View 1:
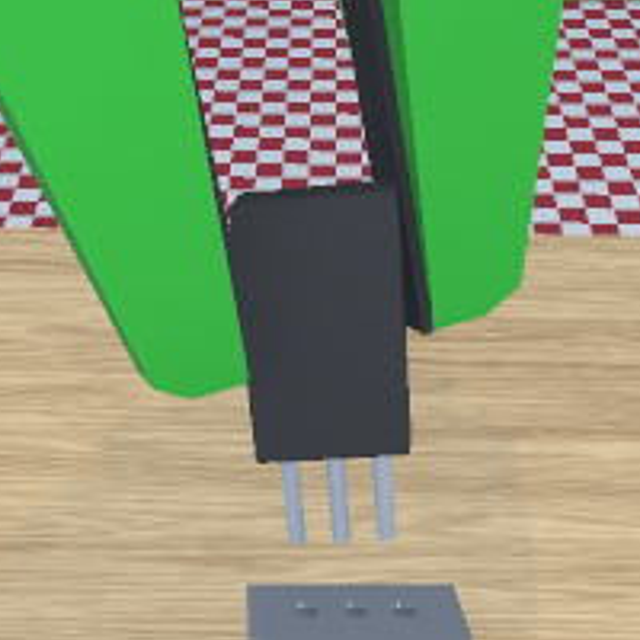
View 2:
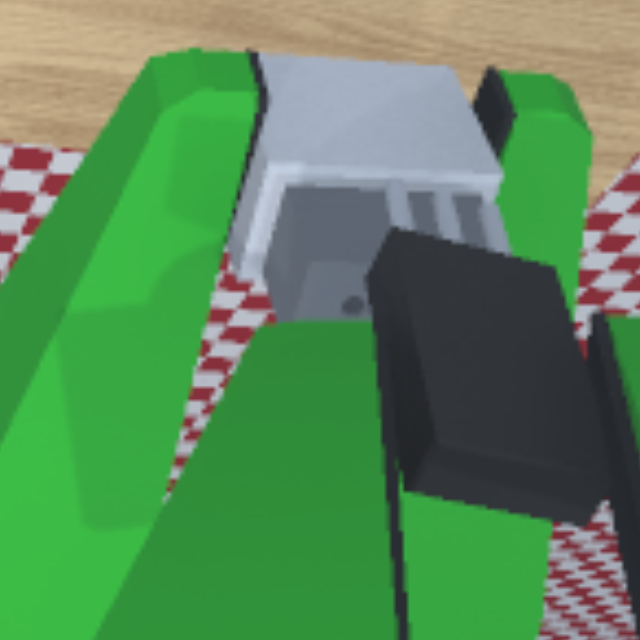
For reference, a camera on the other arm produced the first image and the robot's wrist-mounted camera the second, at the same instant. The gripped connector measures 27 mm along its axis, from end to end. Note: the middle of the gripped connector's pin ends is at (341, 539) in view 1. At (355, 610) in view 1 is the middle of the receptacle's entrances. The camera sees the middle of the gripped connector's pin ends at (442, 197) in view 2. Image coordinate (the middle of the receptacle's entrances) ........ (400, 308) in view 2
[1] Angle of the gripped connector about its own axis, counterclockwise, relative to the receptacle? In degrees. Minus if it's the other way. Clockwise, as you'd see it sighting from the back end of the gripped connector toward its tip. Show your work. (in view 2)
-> Across its tip, its midline runs from (385, 183) to (496, 211)
Matched to the receptacle, that would run from (383, 190) to (500, 204)
So it's rolled about 9° clockwise
Answer: -9
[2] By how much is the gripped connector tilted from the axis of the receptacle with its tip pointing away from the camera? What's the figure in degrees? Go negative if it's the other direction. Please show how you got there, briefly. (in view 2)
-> Tip at (442, 197)
20 mm back along its center line: (493, 404)
If it were straight, that would be at (532, 405)
The difference has a component of 13.3 px towards the camera
At about 11.06 px/mm, that's 13.3 / 11.06 = 1.2 mm
Its back end leans asin(1.2 / 20) = 3° that way, so its tip points away from the camera
Answer: 3
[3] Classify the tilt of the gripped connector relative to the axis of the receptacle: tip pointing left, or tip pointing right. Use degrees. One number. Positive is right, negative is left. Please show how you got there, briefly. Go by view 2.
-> Tip at (442, 197)
20 mm back along its center line: (493, 404)
If it were straight, that would be at (532, 405)
The difference has a component of 36.0 px left
At about 16.98 px/mm, that's 36.0 / 16.98 = 2.1 mm
Its back end leans asin(2.1 / 20) = 6° that way, so its tip points right
Answer: 6
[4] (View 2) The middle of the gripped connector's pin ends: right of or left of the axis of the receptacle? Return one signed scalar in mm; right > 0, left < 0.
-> 5.6
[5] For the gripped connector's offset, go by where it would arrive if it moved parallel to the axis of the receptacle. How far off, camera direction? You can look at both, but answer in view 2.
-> 9.1 mm too close to the camera.
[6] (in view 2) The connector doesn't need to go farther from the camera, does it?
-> Yes, it does.
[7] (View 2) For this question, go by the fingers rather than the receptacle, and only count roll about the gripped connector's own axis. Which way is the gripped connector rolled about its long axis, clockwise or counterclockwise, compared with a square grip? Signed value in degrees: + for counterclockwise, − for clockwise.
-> -22
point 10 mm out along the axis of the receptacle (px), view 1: (363, 480)
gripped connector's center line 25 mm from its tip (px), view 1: (315, 216)
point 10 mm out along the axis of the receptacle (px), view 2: (437, 407)
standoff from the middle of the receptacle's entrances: 0.7 mm
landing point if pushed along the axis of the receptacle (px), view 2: (439, 191)
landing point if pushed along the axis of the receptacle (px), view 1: (341, 546)
